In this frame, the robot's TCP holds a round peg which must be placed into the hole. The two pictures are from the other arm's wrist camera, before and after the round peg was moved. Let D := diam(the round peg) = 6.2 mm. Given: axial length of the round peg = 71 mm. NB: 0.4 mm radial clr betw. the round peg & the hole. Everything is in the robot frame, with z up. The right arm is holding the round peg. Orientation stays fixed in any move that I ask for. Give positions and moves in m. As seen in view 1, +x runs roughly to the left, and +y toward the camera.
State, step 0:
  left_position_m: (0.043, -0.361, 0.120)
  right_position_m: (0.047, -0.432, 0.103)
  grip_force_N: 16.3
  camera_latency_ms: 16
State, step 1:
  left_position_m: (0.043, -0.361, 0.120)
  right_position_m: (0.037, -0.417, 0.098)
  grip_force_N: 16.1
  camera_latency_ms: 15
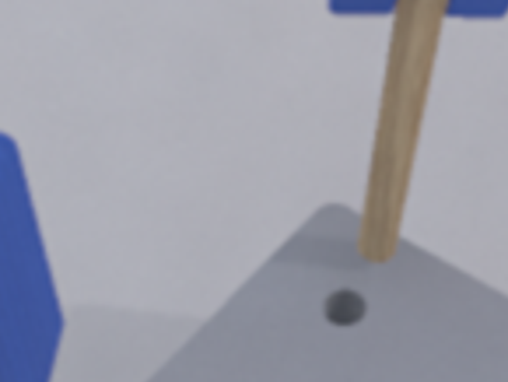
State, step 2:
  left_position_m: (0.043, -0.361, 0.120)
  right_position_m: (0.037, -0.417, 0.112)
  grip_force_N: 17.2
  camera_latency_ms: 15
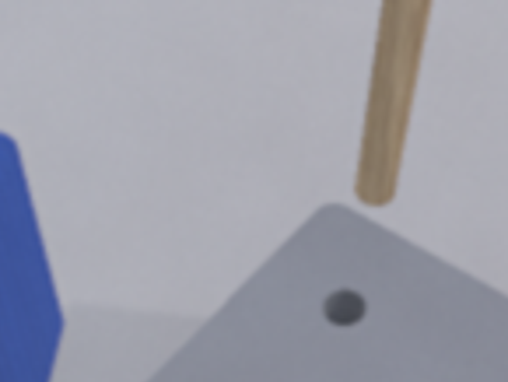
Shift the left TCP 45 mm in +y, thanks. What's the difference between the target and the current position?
(0.000, 0.045, 0.000)
